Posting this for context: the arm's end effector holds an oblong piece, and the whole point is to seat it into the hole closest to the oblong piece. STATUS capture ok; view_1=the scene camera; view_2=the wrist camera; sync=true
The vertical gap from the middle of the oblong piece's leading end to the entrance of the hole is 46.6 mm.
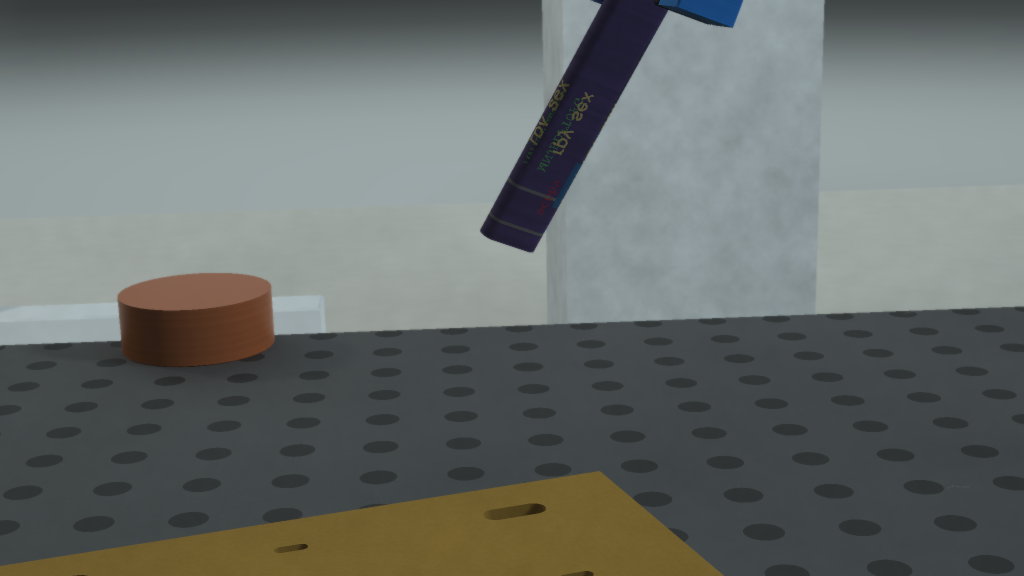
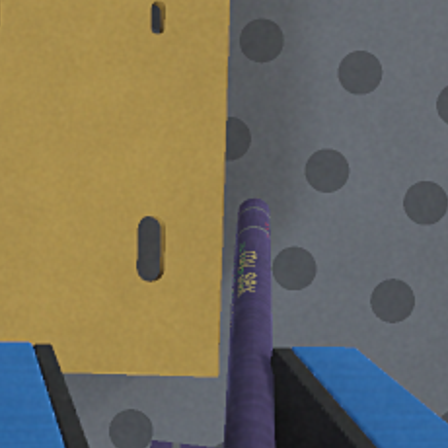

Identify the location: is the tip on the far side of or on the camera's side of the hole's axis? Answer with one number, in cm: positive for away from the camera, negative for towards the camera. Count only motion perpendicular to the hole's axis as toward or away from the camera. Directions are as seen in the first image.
0.0

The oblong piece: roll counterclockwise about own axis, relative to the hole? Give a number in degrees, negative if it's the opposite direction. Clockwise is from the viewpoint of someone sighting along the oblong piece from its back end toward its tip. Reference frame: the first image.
1

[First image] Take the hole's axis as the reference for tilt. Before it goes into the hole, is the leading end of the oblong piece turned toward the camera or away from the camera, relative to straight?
away

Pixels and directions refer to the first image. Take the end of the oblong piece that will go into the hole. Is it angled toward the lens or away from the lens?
Away from the lens

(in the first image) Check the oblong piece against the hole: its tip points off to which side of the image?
Left

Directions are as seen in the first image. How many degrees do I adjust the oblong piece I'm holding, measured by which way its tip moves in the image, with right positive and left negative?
28°
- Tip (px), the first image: (507, 240)
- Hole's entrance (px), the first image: (514, 511)
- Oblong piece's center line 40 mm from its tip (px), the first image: (627, 21)
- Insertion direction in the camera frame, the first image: [0.02, 0.97, 0.25]
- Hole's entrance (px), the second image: (151, 248)
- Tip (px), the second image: (251, 237)
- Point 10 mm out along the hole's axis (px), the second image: (167, 246)
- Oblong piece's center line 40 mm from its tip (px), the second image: (248, 396)
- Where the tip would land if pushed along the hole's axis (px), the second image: (152, 248)
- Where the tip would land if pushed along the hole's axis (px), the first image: (513, 511)
